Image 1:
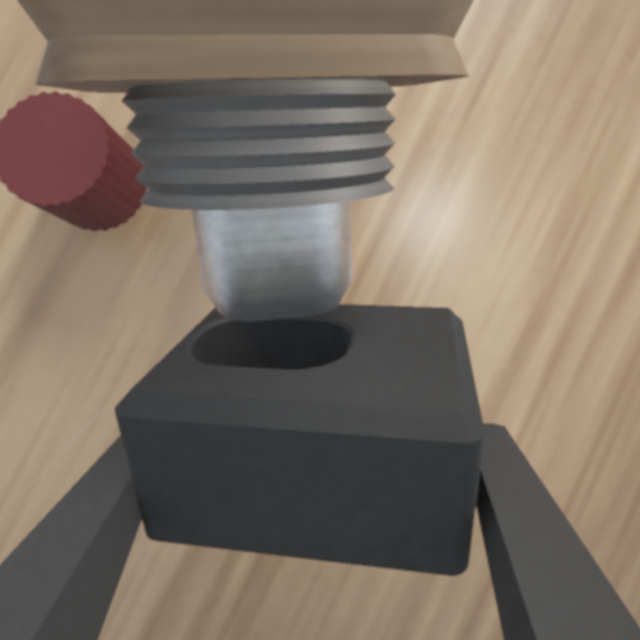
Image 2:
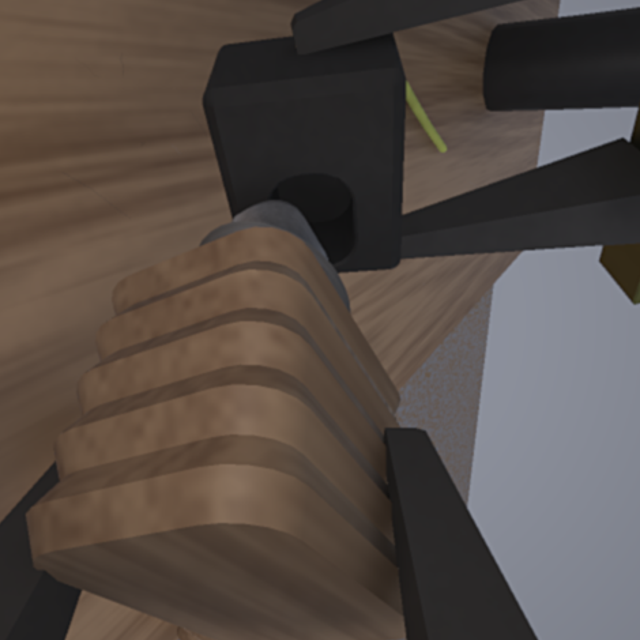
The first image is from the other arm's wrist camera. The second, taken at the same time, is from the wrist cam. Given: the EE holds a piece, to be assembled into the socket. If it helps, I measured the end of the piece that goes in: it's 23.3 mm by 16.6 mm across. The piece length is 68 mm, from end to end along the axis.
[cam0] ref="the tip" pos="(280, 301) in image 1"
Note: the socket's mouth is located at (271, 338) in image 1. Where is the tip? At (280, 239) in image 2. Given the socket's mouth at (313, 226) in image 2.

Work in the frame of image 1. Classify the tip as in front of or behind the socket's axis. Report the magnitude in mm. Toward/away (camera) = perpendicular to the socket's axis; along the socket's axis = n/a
7 mm behind
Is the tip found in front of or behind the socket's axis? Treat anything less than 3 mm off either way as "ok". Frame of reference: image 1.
behind
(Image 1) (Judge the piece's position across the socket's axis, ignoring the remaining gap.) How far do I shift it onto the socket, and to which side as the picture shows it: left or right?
2 mm to the left
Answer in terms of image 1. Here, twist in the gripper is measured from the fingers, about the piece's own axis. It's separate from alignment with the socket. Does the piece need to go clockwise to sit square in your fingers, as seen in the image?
Yes
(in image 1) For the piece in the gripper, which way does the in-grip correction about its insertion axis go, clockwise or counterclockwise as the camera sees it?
clockwise
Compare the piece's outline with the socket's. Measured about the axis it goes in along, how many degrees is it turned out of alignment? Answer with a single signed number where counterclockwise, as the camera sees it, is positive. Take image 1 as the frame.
+20 degrees
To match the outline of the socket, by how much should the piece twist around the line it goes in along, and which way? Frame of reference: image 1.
Clockwise, 20°.
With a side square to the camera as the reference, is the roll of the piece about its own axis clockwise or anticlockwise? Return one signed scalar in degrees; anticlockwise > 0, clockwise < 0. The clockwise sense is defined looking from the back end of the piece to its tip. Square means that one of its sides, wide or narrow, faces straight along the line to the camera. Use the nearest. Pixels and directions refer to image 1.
+3
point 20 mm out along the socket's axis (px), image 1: (259, 204)
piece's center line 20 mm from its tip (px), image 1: (270, 173)
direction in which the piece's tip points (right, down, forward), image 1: [0.03, 0.92, 0.40]
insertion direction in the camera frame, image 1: [0.03, 0.92, 0.40]
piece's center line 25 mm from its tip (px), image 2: (273, 329)
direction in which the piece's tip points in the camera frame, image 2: [0.03, -0.73, 0.68]
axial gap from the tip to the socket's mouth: 3 mm
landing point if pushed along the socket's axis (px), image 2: (280, 230)
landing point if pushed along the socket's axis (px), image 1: (281, 319)
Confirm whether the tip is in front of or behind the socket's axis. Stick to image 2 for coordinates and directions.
behind
